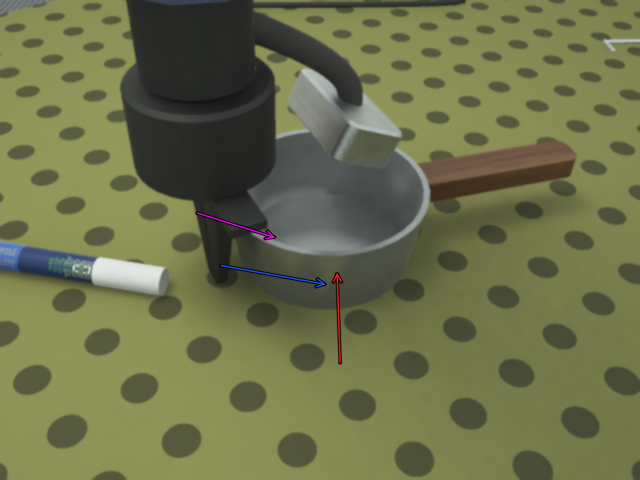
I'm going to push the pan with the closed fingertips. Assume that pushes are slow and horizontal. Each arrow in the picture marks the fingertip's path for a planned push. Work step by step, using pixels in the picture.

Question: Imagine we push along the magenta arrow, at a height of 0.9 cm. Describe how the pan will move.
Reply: Center of mass: (337, 222)
Path: (197, 213) to (273, 237)
Looking along the push, its line passes 1.9 cm right of the center of mass.
Pushing on the right turns it counterclockwise.
Answer: It slides, and turns counterclockwise by about 15° (seen from above).
